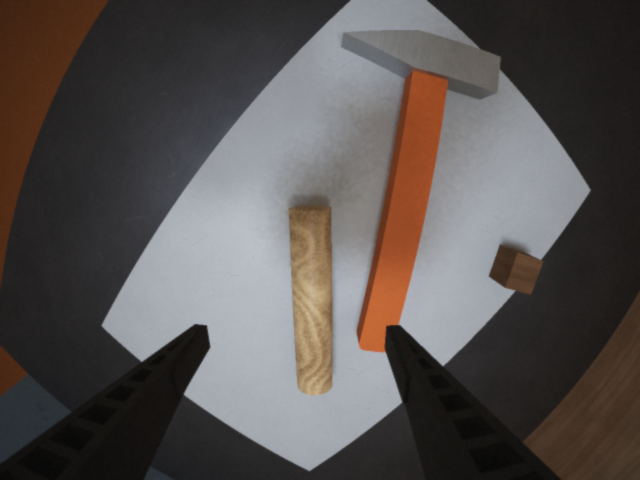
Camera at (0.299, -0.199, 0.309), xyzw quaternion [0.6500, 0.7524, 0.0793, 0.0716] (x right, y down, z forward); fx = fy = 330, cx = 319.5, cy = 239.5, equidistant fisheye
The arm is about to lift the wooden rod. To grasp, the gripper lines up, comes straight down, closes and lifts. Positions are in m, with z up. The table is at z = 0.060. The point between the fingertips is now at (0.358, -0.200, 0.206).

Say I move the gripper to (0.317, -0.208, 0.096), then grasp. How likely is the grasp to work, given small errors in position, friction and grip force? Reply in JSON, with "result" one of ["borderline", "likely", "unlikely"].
{"result": "unlikely"}

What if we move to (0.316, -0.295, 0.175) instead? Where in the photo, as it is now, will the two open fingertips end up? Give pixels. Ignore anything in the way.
(67, 190) and (172, 180)

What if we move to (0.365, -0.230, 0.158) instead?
(183, 293) and (305, 295)

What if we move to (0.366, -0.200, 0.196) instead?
(216, 341) and (376, 342)

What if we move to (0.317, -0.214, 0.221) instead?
(155, 229) and (377, 225)

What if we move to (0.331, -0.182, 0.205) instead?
(262, 276) and (449, 273)

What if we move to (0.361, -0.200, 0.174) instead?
(230, 308) and (371, 307)

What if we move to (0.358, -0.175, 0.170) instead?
(286, 308) and (423, 304)

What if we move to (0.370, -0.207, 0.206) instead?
(193, 359) and (360, 363)
